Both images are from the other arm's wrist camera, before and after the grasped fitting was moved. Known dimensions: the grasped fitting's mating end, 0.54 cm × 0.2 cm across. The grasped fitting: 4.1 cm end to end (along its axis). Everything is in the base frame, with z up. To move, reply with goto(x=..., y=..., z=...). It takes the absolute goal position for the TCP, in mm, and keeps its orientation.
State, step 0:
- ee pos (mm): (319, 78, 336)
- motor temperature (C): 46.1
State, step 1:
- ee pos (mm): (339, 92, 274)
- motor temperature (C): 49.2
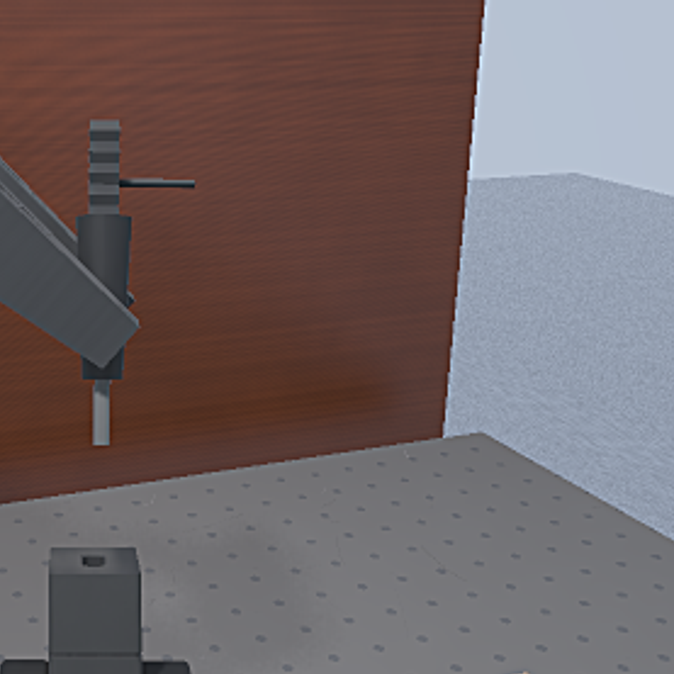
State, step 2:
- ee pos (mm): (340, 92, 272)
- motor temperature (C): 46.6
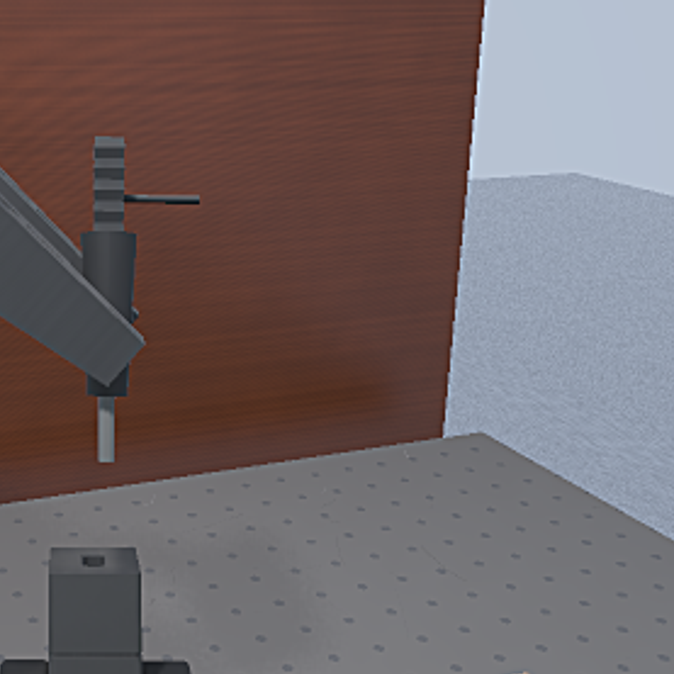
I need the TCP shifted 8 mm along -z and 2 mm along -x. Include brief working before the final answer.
Now at (340, 92, 272)
Move by (-2, 0, -8)
x: 340 - 2 = 338
y: 92 + 0 = 92
z: 272 - 8 = 264
Answer: goto(x=338, y=92, z=264)
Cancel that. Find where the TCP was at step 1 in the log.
(339, 92, 274)
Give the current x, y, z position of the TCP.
(340, 92, 272)
